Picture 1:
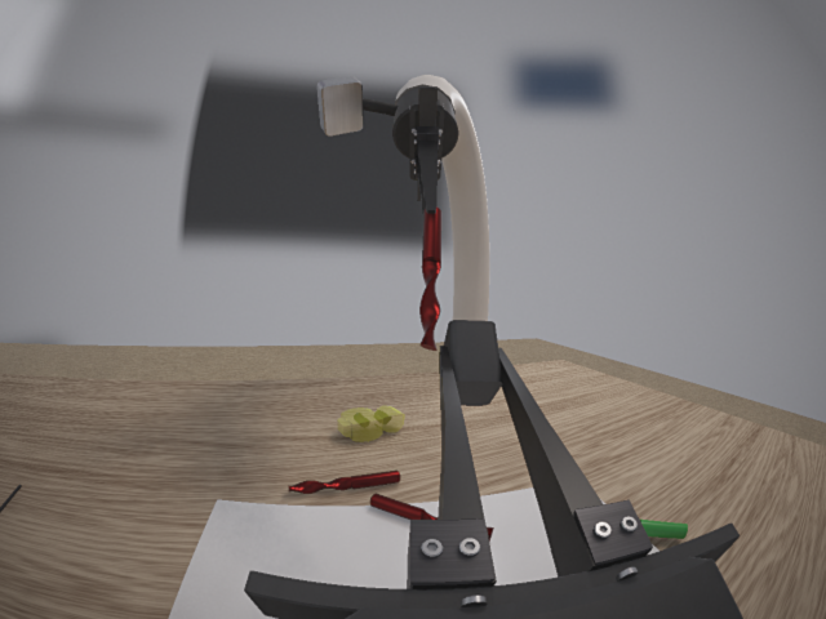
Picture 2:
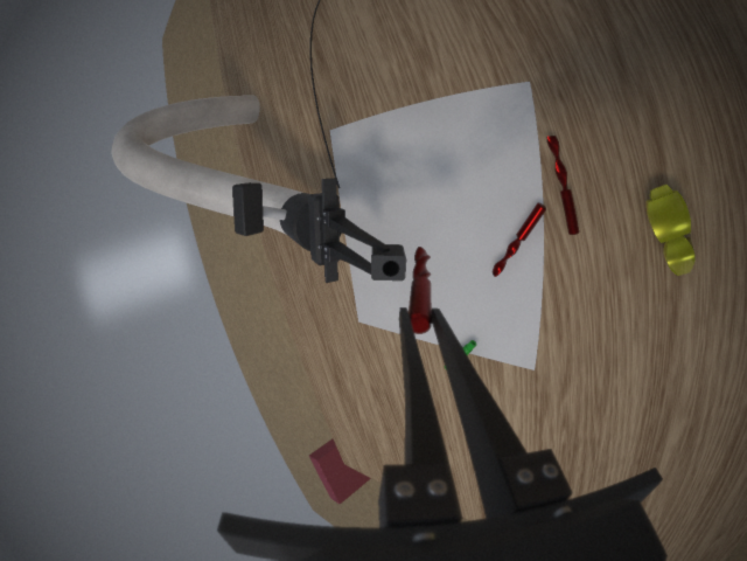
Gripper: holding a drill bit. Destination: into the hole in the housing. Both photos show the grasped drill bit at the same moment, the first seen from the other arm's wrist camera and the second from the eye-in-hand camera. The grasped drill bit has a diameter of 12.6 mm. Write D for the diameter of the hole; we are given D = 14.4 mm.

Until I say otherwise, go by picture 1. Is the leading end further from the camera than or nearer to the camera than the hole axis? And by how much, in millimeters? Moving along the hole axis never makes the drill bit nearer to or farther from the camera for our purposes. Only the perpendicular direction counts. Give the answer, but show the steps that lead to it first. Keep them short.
Picture 1: leading end at x=428, y=347, hole at x=467, y=338
Picture 2: leading end at x=422, y=252, hole at x=390, y=268
Let g be the gap along the axis, d the offset away from picture 1's camera, and s the offset to the right in picture 1
s ≈ -20.9 mm
In picture 1 it looks -3.2 mm out along the axis: 0.86 g - 0.52 d - 0.04 s = -3.2
In picture 2 it looks 26.6 mm across the axis (right is positive): 0.96 d - 0.29 s = 26.6
Solving: g = 8.2 mm, d = 21.4 mm
Final answer: Further, 21.4 mm
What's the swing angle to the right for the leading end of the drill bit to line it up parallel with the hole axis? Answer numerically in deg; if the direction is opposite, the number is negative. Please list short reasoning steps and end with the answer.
Leading end at x=428, y=347
50 mm back along its center line: x=431, y=273
If it were straight, that would be at x=427, y=280
The difference has a component of 4.1 px to the right
At about 1.57 px/mm, that's 4.1 / 1.57 = 2.6 mm
Its rear end leans asin(2.6 / 50) = 3° that way, so its leading end points to the left
Final answer: 3
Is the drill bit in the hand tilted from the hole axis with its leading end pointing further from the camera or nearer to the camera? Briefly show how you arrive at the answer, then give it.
Leading end at x=428, y=347
50 mm back along its center line: x=431, y=273
If it were straight, that would be at x=427, y=280
The difference has a component of 7.4 px nearer to the camera
At about 1.04 px/mm, that's 7.4 / 1.04 = 7.1 mm
Its rear end leans asin(7.1 / 50) = 8° that way, so its leading end points further from the camera
Final answer: Further
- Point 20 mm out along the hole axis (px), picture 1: x=465, y=306
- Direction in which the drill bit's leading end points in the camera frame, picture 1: [-0.06, 0.89, -0.44]
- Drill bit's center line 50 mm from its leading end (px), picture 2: x=421, y=279
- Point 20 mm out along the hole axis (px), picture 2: x=392, y=278
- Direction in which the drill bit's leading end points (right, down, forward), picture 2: [0.17, -0.45, 0.88]
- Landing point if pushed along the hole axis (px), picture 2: x=421, y=249
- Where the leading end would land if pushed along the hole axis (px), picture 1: x=428, y=360
